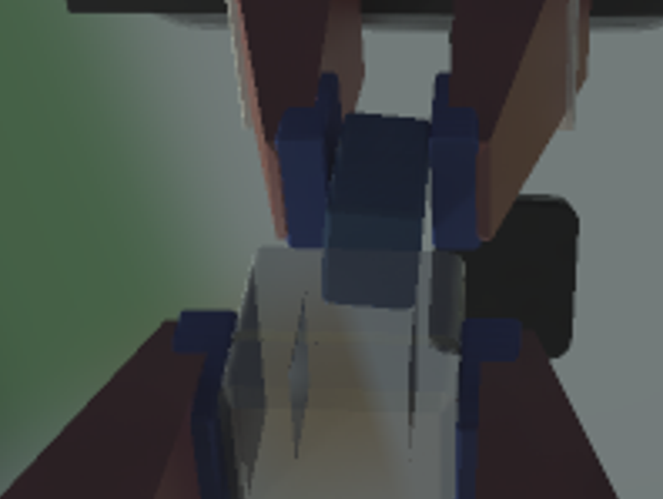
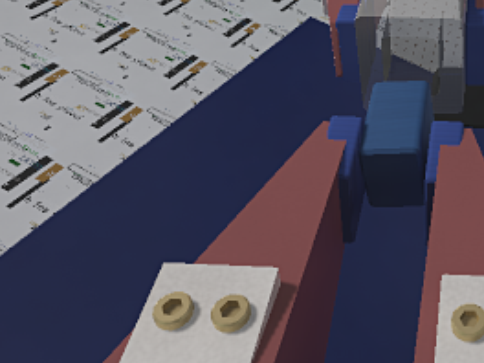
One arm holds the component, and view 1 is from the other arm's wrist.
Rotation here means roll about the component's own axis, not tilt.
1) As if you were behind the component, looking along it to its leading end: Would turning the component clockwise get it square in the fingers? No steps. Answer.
yes

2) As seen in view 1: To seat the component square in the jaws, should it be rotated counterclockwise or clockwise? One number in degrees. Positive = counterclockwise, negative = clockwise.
7
